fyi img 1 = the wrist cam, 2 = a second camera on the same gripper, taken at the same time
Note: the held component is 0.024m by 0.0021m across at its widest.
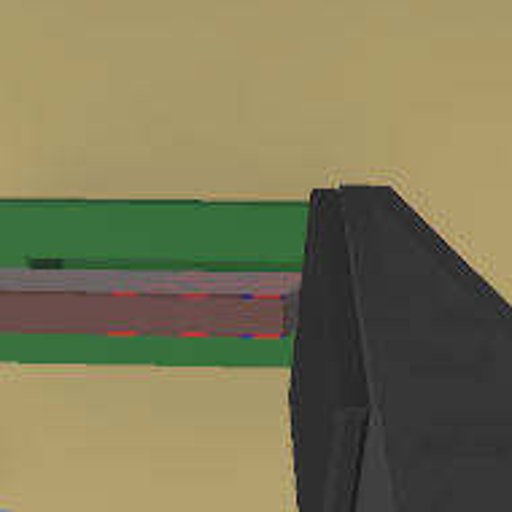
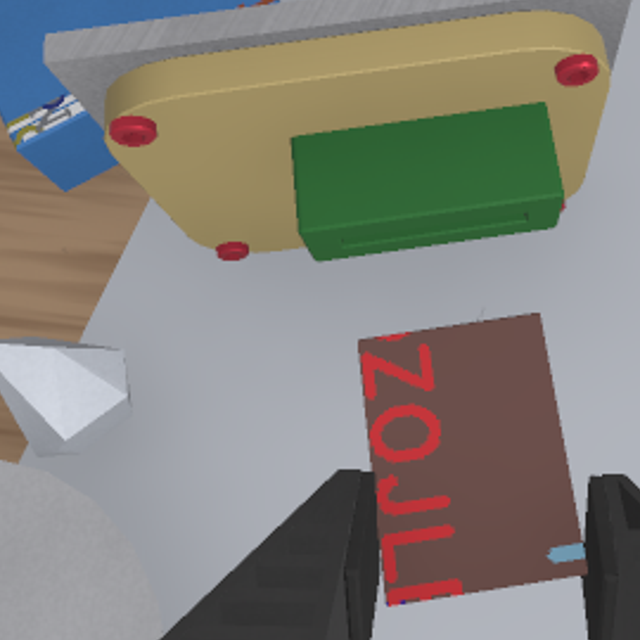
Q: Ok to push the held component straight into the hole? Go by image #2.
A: Yes. It's lined up and straight, so slide it straight in.
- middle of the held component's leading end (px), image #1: [153, 285]
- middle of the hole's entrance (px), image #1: [180, 282]
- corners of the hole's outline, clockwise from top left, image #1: [29, 258], [334, 263], [334, 306], [27, 301]
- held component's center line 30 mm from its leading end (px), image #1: [61, 310]
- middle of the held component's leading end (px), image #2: [449, 327]
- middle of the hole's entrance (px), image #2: [434, 230]
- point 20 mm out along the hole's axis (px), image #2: [454, 376]
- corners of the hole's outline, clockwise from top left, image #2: [340, 239], [526, 213], [525, 221], [343, 247]
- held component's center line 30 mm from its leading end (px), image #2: [485, 572]
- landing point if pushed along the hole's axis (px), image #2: [435, 231]
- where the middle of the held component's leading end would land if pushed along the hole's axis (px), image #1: [178, 278]

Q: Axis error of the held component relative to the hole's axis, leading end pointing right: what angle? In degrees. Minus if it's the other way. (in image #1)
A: 0
